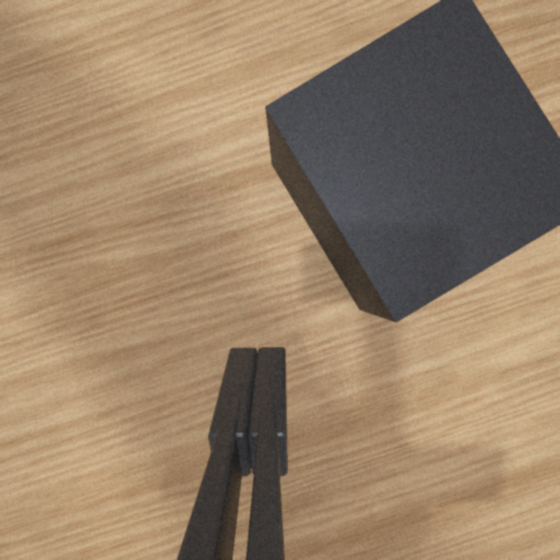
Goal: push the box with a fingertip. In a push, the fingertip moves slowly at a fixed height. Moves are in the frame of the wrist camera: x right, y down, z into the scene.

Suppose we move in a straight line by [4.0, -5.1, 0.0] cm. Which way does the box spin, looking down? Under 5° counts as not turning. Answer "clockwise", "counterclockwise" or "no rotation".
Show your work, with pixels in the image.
The push goes from [258, 365] to [367, 224].
In the image, it goes mostly up.
The center of mass is at [401, 179]. Projected to the push's height, it's at [408, 172].
The push's line passes through the center of mass.
Pushing up, through the center of mass, slides it with almost no turn.
Answer: no rotation

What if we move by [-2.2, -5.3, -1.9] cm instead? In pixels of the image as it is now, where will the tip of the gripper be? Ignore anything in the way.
[179, 205]

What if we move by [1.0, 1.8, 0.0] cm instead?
[286, 414]

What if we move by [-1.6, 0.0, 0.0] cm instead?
[213, 365]

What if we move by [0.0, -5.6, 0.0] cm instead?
[258, 211]

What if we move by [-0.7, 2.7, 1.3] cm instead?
[244, 422]
